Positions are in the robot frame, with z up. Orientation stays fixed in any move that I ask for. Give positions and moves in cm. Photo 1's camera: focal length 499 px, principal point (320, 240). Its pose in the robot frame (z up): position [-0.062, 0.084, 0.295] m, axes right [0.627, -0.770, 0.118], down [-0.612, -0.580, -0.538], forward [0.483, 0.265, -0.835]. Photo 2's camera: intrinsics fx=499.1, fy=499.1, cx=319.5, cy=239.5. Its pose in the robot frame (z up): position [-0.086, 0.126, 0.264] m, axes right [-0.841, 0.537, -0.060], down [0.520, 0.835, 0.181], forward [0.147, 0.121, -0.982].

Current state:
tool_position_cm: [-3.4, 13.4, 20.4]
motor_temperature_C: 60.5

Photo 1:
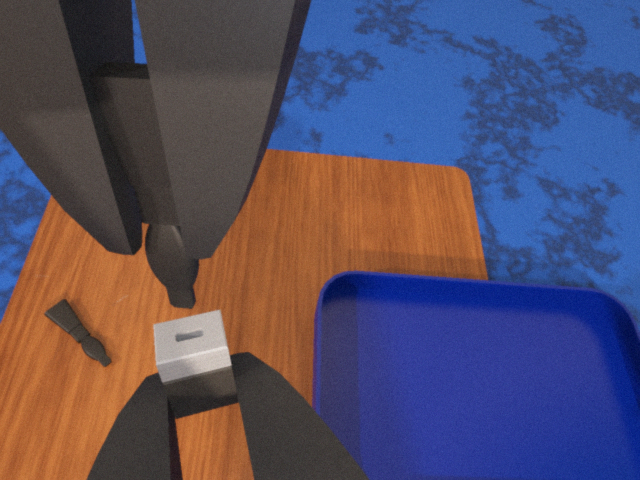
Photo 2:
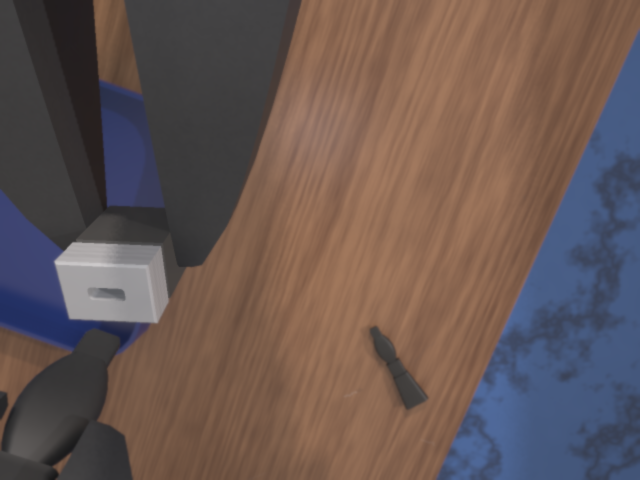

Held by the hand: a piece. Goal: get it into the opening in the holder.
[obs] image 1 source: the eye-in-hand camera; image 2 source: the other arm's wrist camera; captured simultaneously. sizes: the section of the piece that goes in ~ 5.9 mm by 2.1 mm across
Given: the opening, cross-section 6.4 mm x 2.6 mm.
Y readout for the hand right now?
13.4 cm
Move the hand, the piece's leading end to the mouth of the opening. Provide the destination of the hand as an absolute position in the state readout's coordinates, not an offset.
[-3.8, 12.8, 20.3]
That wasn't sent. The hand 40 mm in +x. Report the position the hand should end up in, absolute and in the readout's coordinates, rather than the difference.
[0.6, 13.4, 20.4]
